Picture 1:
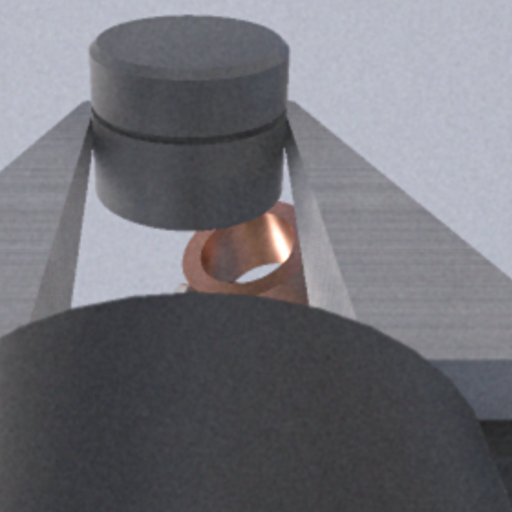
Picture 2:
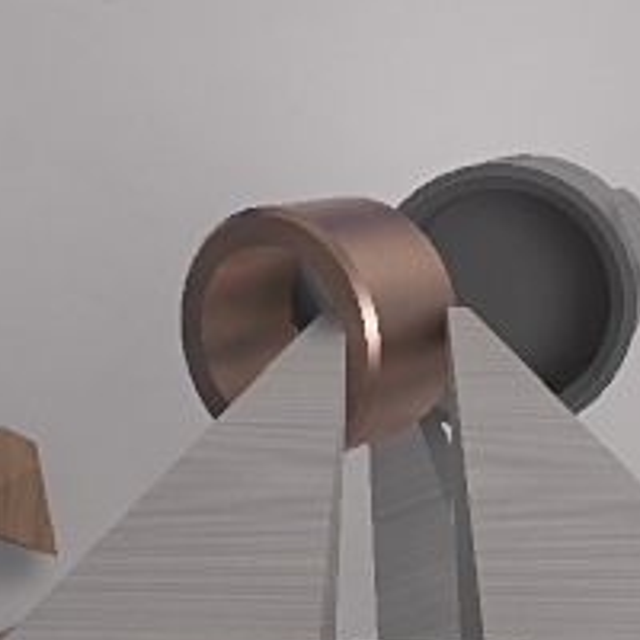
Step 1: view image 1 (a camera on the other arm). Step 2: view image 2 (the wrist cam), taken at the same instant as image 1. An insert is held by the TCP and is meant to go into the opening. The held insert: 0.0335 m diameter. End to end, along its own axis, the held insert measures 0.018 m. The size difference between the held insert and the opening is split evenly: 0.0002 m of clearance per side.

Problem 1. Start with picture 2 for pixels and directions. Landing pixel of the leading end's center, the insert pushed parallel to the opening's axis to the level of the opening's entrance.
[394, 295]
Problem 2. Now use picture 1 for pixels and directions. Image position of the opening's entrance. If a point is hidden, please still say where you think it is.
[188, 182]
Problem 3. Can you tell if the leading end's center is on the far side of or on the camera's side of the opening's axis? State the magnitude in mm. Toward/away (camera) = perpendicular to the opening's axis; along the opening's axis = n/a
Far side, 7.9 mm
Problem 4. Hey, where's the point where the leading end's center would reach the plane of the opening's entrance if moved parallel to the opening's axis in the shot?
[249, 168]
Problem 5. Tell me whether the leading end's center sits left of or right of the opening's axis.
Right
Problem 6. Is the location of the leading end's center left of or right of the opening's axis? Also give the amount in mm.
Right, 13.8 mm
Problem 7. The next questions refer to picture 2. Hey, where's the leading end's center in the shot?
[356, 317]
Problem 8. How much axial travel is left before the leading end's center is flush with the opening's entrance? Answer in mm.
21.2 mm
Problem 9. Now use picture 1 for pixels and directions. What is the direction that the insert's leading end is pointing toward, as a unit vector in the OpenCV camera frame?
[-0.34, -0.81, -0.48]
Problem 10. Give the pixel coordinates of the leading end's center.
[246, 246]
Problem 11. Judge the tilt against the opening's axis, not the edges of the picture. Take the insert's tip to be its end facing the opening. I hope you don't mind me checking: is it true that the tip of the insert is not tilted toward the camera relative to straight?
No
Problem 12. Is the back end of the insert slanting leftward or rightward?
It slants rightward.
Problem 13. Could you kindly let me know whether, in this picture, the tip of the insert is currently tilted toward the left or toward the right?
The tip is tilted toward the left.
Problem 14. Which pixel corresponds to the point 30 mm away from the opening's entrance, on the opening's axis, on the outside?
[188, 294]
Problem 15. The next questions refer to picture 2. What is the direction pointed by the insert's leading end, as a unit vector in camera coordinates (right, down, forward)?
[0.59, -0.15, 0.79]
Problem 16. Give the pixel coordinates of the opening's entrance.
[496, 302]
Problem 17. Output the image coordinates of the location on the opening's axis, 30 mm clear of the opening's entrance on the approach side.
[456, 337]
